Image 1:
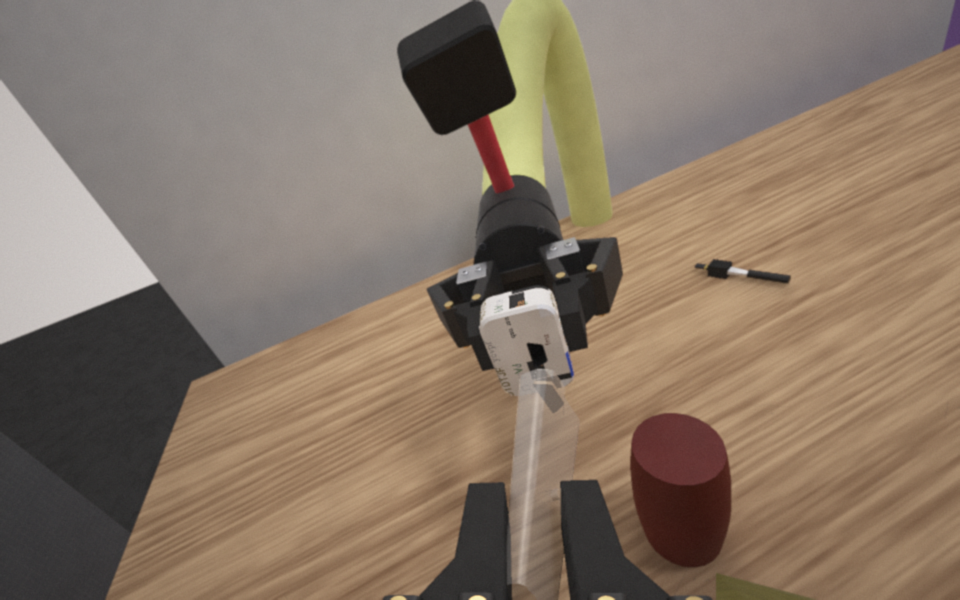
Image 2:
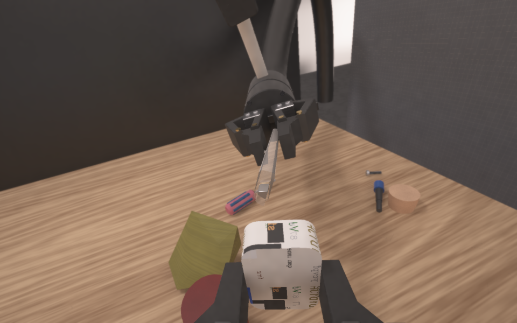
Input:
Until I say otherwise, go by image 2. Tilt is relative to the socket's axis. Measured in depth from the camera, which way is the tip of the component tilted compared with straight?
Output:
Away from the camera

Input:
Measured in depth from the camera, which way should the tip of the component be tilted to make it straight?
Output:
Toward the camera

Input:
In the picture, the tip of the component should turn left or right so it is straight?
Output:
right

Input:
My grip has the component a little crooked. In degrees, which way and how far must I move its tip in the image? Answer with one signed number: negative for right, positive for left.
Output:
-8°

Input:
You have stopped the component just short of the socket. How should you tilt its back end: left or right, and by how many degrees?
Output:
Left, 8°

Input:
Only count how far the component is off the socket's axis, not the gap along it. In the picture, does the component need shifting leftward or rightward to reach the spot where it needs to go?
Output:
It needs shifting rightward.

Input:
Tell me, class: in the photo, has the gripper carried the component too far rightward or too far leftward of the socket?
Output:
It has carried it too far leftward.

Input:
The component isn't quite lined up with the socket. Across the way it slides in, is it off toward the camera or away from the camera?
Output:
toward

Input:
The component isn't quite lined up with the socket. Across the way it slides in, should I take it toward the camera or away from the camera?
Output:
away

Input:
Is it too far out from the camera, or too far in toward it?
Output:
Too far in toward the camera, 10.6 mm.
